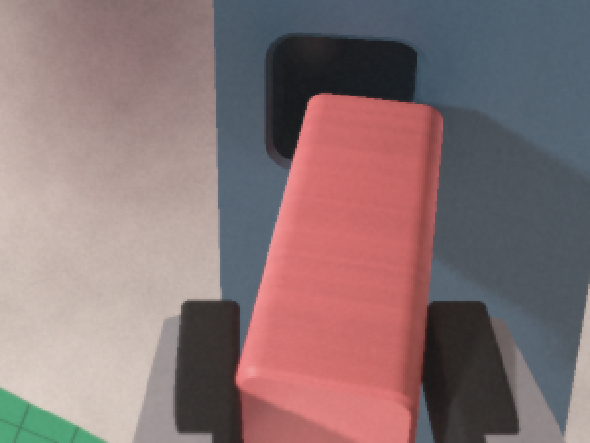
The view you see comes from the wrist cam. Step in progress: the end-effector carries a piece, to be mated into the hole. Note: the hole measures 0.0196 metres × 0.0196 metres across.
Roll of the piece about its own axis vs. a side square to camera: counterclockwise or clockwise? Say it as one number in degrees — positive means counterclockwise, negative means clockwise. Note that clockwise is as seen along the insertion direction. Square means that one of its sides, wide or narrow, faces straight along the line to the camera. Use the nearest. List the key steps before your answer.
Across its tip, its midline runs from (312, 139) to (434, 154)
Square to the camera, that would run from (312, 135) to (433, 158)
So it's rolled about 5° counterclockwise
Answer: 5
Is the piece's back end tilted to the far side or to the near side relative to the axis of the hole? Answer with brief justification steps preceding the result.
Tip at (372, 146)
30 mm back along its center line: (341, 334)
If it were straight, that would be at (365, 303)
The difference has a component of 36.2 px to the far side
At about 7.32 px/mm, that's 36.2 / 7.32 = 4.9 mm
Its back end leans asin(4.9 / 30) = 9° that way, so its tip points to the near side
Answer: Far side
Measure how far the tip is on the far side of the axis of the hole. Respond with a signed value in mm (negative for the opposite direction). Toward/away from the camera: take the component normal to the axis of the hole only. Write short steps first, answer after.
Tip at (372, 146), hole at (344, 107)
Gap along the axis ≈ 2.0 mm
Pushed straight in, it lands at (373, 138)
Its miss has a component of 28.3 px to the far side
Scale that way ≈ 6.4 px/mm
Offset = 28.3 / 6.4 = 4.4 mm
Answer: 4.4
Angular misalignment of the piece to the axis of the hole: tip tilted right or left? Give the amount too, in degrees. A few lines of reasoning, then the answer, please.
Tip at (372, 146)
30 mm back along its center line: (341, 334)
If it were straight, that would be at (365, 303)
The difference has a component of 21.8 px left
At about 9.45 px/mm, that's 21.8 / 9.45 = 2.3 mm
Its back end leans asin(2.3 / 30) = 4° that way, so its tip points right
Answer: 4° right
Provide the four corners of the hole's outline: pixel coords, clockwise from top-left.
(271, 38), (423, 46), (414, 174), (271, 164)
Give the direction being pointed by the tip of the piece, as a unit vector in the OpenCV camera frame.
[0.22, -0.53, 0.82]
